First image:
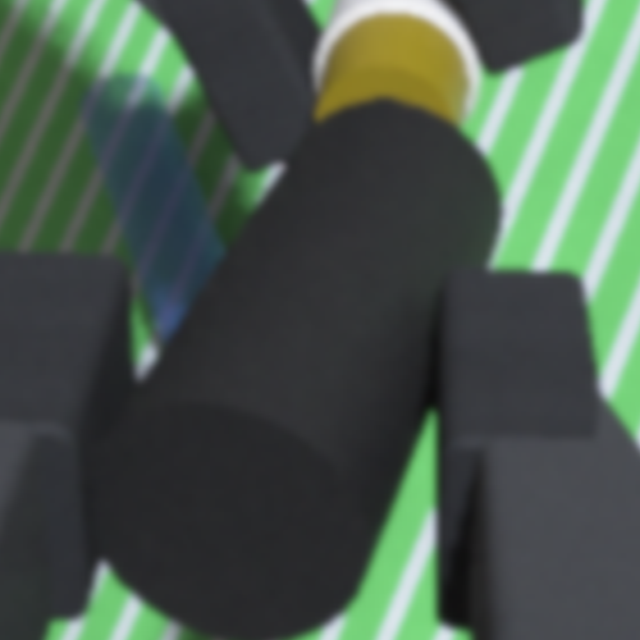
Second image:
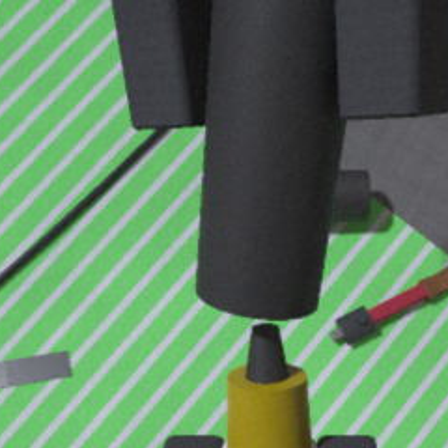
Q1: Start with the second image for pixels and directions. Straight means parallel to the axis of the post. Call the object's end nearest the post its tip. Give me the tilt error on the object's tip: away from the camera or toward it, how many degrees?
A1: Away from the camera, 3°
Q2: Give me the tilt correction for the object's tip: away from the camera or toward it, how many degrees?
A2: Toward the camera, 3°
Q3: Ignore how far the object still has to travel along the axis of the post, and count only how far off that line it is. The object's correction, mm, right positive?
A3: 1 mm
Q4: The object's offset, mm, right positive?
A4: -1 mm
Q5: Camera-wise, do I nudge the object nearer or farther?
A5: nearer
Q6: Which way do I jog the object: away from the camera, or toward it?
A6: toward
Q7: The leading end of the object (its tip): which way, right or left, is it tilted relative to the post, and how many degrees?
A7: Left, 8°
